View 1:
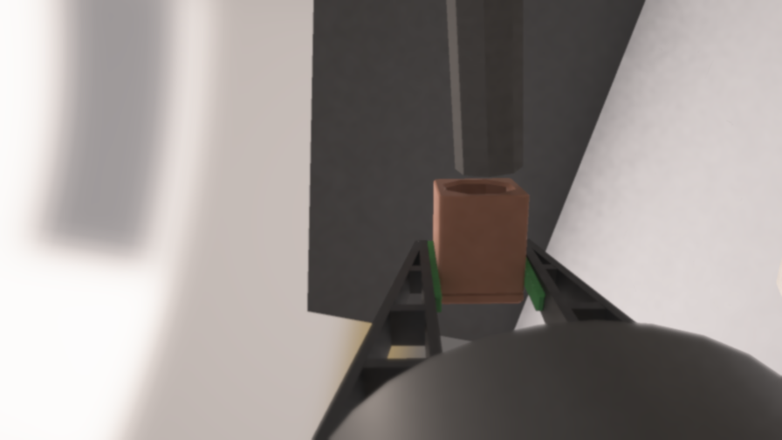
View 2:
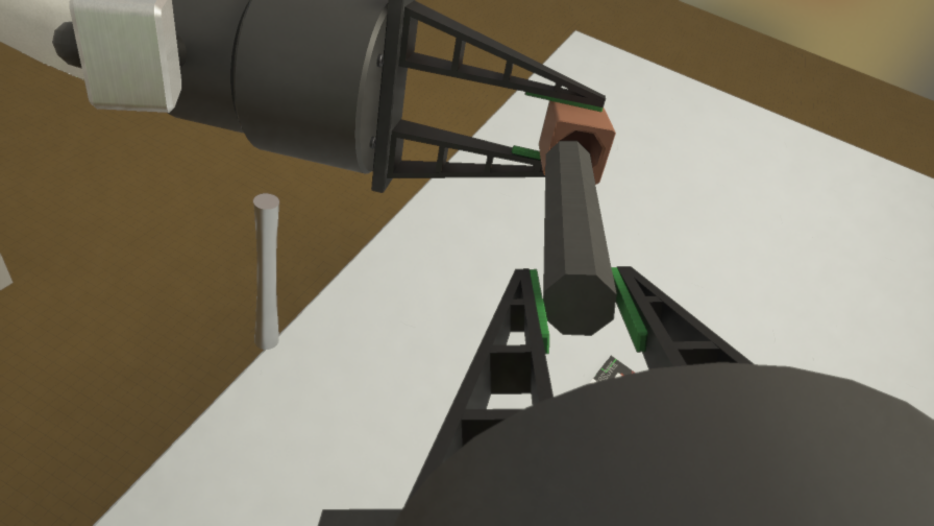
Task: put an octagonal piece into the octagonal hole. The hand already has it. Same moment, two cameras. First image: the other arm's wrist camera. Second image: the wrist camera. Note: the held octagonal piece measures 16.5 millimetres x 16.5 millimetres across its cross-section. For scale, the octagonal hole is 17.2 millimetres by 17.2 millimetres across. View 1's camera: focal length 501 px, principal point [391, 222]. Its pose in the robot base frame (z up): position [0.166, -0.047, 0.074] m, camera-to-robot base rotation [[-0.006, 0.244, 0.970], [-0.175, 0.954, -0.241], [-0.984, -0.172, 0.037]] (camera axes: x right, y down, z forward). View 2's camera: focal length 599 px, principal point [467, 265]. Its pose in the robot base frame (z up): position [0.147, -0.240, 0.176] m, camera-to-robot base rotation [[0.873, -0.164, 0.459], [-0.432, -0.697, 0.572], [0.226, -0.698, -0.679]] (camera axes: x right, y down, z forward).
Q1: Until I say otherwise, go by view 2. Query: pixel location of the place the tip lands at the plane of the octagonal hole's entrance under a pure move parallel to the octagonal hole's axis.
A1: [565, 156]
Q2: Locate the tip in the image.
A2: [567, 162]
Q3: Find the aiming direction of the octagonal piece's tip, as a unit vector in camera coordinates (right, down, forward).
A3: [0.12, -0.47, 0.88]
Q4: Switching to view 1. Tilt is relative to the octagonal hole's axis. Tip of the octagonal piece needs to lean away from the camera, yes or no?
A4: No
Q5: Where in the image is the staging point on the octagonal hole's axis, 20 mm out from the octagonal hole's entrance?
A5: [480, 113]
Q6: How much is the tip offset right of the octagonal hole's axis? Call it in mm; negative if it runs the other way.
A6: 3
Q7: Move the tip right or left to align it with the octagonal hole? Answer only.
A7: left
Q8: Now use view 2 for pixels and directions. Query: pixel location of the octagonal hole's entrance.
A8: [578, 153]
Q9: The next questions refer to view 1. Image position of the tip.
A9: [488, 167]
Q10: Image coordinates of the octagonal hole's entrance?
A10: [478, 186]
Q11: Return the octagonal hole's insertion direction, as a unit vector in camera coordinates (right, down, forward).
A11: [0.02, 0.96, 0.28]
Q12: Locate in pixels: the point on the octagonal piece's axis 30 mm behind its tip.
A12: [485, 48]
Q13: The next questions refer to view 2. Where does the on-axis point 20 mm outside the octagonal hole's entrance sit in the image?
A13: [585, 175]
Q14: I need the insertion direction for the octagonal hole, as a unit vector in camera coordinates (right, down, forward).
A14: [0.03, -0.55, 0.83]
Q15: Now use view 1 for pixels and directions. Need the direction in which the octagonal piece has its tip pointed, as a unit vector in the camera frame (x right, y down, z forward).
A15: [0.10, 0.92, 0.37]
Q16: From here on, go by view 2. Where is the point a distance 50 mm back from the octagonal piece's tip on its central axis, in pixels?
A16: [571, 214]
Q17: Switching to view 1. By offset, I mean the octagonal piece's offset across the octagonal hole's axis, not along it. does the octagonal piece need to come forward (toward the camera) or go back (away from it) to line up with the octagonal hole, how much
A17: back, 4 mm
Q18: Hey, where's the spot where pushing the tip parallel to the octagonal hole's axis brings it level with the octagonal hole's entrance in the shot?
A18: [488, 190]
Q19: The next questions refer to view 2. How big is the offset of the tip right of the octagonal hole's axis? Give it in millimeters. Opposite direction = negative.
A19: -5
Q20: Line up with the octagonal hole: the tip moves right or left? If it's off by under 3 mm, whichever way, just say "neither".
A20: right
